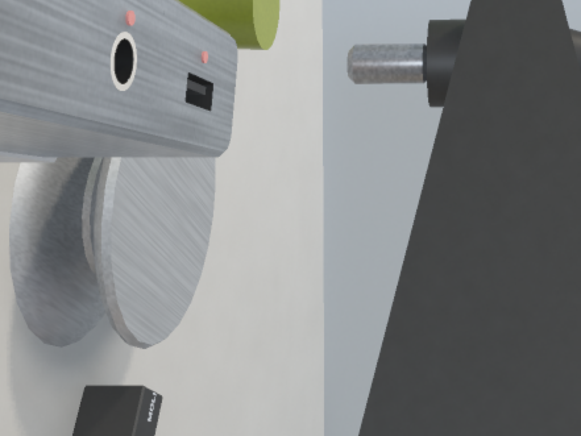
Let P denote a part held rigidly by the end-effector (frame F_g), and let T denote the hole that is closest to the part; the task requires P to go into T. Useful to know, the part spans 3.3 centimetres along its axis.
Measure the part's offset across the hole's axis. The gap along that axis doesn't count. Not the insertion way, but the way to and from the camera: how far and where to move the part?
4.7 mm closer to the camera
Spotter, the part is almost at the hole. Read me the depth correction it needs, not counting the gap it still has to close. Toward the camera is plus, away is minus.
+4.7 mm
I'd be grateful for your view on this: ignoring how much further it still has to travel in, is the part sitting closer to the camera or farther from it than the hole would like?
farther
